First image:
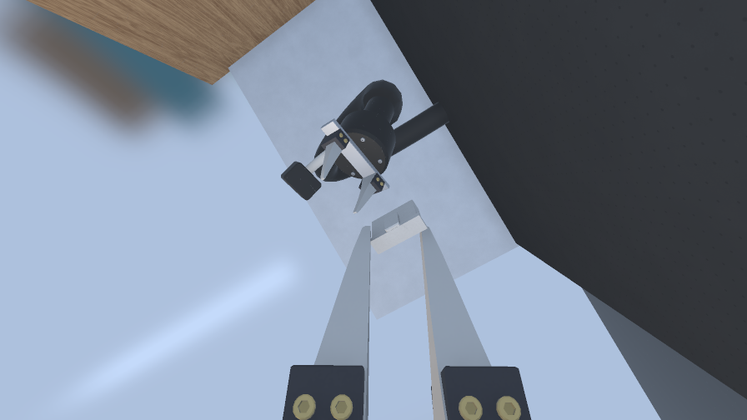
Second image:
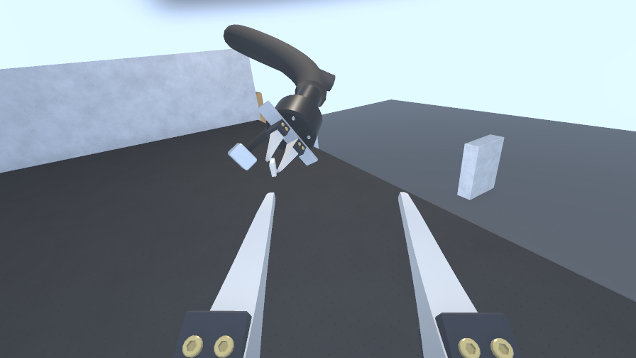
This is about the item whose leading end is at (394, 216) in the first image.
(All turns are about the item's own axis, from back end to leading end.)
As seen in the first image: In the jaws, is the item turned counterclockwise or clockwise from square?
counterclockwise
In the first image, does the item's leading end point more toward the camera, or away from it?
away
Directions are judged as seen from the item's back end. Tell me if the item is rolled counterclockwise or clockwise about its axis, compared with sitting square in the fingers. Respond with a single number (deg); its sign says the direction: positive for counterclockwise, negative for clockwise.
32
